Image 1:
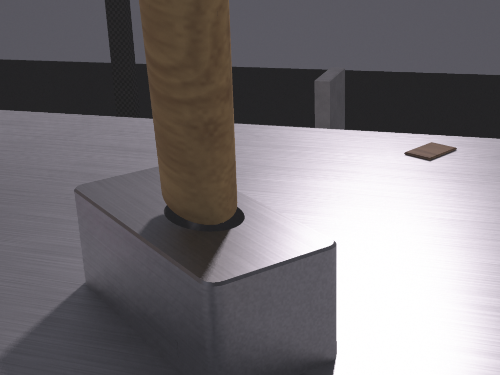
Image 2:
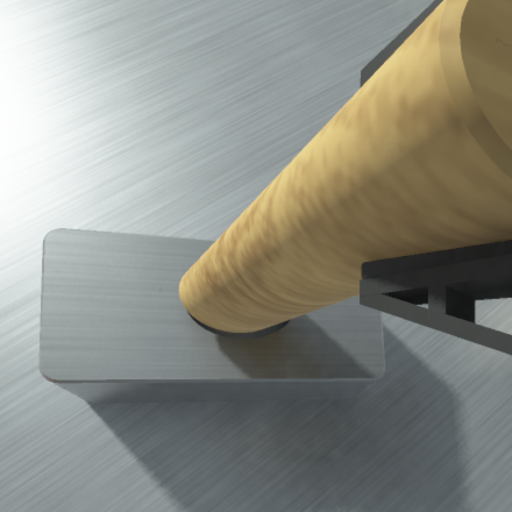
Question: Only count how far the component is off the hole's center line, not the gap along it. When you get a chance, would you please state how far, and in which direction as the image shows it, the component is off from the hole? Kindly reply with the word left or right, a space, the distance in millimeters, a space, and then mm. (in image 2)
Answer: left 2.3 mm

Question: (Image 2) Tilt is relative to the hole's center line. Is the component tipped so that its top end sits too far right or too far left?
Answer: right

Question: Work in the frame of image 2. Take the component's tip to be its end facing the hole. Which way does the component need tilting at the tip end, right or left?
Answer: Right

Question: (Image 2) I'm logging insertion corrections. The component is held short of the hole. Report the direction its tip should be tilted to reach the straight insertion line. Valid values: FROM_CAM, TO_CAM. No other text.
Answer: TO_CAM
